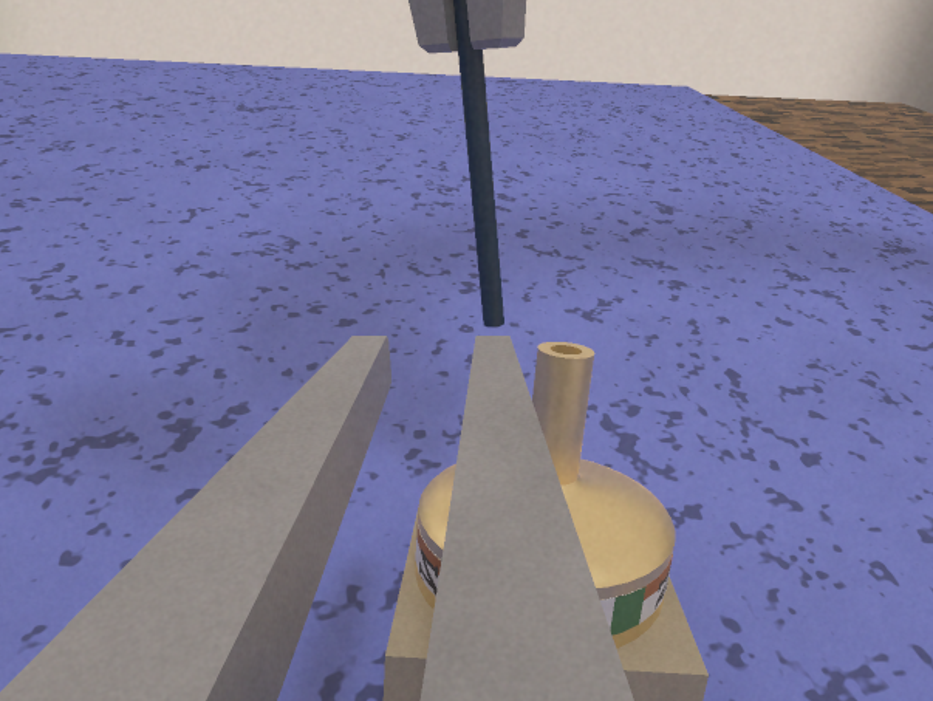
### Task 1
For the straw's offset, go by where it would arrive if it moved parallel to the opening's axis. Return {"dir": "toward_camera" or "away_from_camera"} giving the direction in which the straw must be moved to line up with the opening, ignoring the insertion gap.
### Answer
{"dir": "toward_camera"}

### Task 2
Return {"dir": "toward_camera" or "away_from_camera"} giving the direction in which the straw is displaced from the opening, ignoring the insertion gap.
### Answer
{"dir": "away_from_camera"}

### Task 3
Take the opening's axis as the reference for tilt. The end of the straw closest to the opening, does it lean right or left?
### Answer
It leans right.

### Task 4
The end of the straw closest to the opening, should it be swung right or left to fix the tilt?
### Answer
It should be swung left.

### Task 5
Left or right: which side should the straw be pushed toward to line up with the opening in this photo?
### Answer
right

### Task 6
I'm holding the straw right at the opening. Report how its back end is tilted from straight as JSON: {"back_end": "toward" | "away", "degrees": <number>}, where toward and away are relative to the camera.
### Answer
{"back_end": "toward", "degrees": 7}

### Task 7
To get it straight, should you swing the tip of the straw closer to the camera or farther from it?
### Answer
closer
